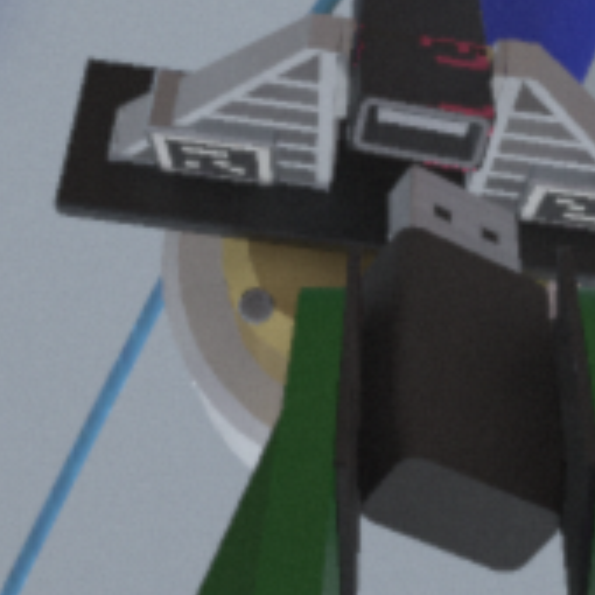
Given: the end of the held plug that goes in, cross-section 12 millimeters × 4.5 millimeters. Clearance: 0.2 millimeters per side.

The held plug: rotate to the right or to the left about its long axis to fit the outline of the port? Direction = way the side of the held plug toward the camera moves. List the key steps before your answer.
Across its leading end, its midline runs from (401, 178) to (503, 227)
Matched to the port, that would run from (393, 192) to (511, 213)
So it's rolled about 18° to the right
Answer: left
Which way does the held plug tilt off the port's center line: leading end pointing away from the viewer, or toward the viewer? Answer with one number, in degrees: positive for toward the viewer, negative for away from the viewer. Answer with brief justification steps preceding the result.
If it were straight, the held plug would be seen about 35° from end-on
It's seen about 39° from end-on
Its tail end leans 39 - 35 = 4° away from the viewer, so its leading end points toward the viewer
Answer: 4
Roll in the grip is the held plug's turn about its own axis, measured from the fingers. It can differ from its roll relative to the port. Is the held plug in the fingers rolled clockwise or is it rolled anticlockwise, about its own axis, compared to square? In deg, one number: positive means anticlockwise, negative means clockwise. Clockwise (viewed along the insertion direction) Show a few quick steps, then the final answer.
Across its leading end, its midline runs from (401, 178) to (503, 227)
Square in the fingers, that would run from (392, 203) to (513, 203)
So it's rolled about 31° clockwise
Answer: -31
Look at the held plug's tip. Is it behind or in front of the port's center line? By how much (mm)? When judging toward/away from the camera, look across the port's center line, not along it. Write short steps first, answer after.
Leading end at (453, 203), port at (421, 133)
Gap along the axis ≈ 12.2 mm
Pushed straight in, it lands at (447, 137)
Its miss has a component of 5.8 px away from the viewer
Scale that way ≈ 7.94 px/mm
Offset = 5.8 / 7.94 = 0.7 mm
Answer: behind, 0.7 mm
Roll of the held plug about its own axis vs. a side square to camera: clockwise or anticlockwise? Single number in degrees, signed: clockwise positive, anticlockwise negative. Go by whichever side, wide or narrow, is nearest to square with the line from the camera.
33
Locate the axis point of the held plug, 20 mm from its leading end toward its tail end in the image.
(457, 347)
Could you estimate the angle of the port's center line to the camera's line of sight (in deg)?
32 degrees
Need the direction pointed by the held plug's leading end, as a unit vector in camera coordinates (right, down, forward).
[0.00, -0.55, 0.84]
